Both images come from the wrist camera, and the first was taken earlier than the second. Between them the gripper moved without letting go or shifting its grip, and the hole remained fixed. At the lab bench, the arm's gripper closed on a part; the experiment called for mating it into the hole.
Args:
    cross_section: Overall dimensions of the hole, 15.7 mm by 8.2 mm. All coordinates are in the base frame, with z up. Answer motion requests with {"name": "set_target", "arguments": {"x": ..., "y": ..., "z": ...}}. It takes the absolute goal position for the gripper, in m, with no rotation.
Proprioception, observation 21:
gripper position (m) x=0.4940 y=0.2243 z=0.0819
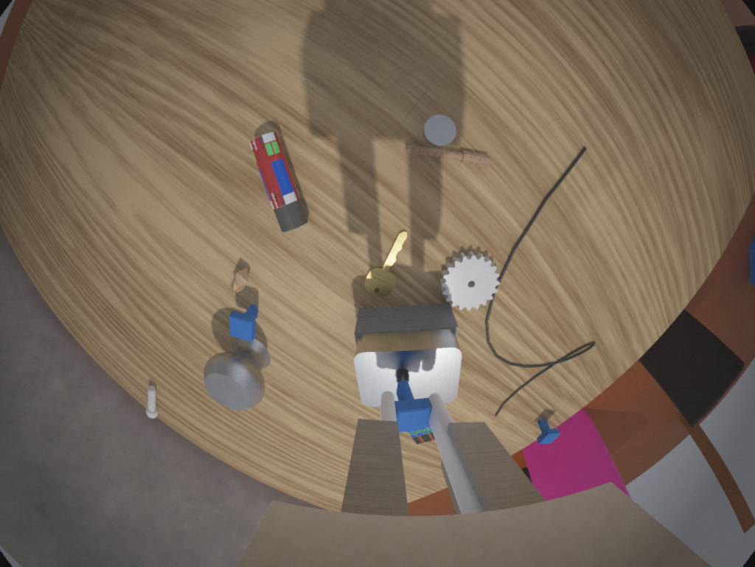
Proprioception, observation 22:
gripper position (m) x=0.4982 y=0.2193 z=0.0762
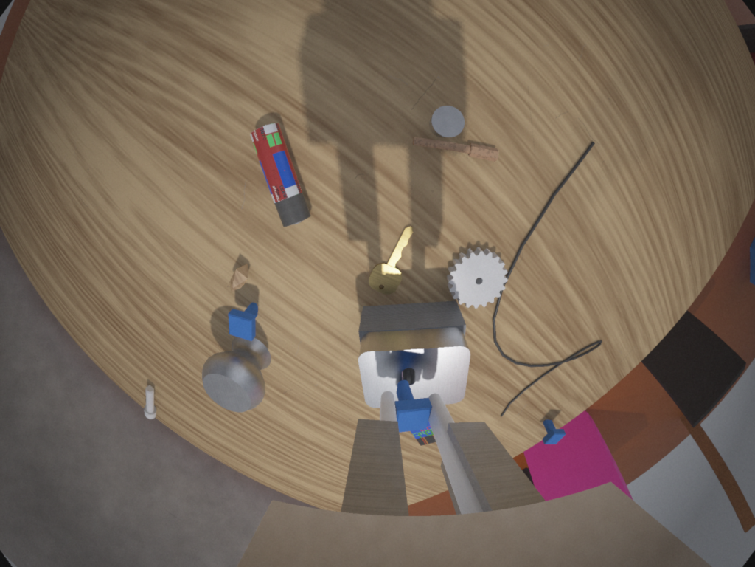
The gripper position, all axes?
x=0.4982 y=0.2193 z=0.0762
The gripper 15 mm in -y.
{"name": "set_target", "arguments": {"x": 0.4982, "y": 0.2043, "z": 0.0762}}
